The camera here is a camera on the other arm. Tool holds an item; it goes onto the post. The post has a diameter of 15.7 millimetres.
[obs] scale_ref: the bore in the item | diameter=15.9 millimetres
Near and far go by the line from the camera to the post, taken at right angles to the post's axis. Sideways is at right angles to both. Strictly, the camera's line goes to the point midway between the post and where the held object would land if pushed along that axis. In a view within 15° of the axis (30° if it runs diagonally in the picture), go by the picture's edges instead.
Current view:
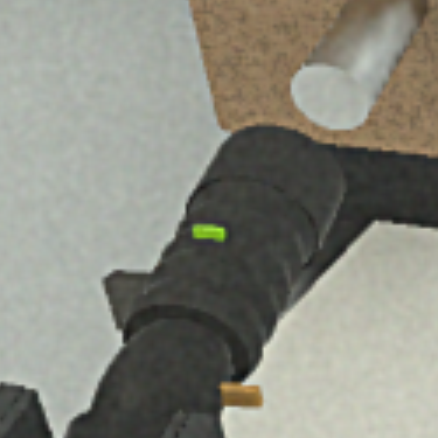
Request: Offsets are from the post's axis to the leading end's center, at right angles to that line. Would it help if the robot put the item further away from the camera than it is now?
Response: Yes

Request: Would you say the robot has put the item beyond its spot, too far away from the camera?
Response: No

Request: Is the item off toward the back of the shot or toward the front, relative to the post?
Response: Toward the front

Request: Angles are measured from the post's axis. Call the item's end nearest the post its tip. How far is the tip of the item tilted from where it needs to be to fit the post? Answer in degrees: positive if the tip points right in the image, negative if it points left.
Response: -3°

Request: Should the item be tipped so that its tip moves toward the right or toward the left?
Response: Its tip should move toward the right.

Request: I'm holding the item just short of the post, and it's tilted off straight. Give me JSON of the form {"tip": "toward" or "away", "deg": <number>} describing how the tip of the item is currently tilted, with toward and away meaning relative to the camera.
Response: {"tip": "away", "deg": 3}
